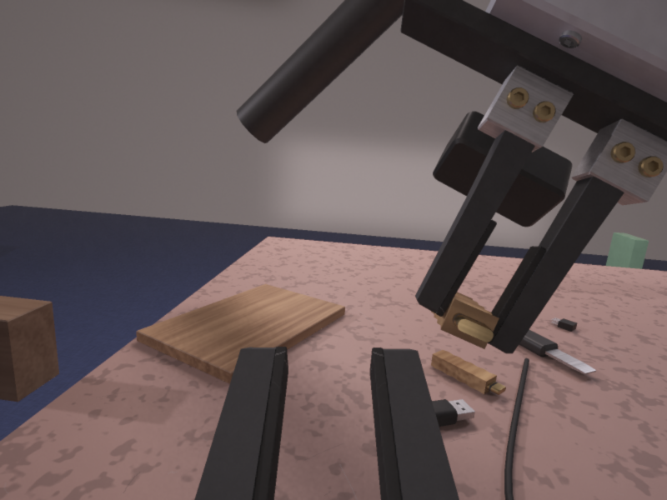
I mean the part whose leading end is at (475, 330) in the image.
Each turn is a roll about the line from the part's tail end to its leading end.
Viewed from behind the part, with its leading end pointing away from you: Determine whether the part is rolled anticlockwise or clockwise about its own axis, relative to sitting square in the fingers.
Clockwise
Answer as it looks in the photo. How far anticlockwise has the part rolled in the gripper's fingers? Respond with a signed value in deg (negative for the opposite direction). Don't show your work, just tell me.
6.2
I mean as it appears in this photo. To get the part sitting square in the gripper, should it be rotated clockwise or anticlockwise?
Clockwise
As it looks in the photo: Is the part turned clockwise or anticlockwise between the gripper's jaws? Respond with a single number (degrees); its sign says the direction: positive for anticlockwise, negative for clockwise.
6.2
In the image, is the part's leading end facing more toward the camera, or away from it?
Toward
